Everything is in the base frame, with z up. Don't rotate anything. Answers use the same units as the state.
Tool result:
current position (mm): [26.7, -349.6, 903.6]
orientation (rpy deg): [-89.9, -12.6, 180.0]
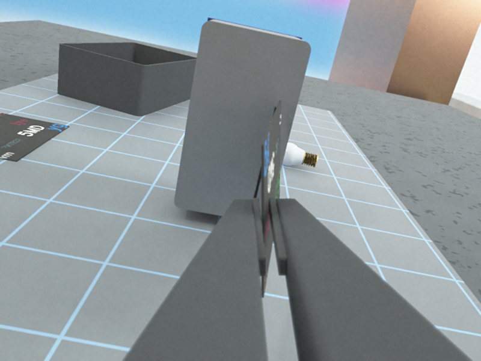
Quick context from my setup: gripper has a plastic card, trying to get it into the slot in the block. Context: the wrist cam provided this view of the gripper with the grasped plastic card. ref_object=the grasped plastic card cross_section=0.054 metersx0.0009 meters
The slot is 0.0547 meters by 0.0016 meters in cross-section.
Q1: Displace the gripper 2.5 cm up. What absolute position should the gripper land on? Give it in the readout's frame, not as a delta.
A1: [26.7, -349.6, 928.6]
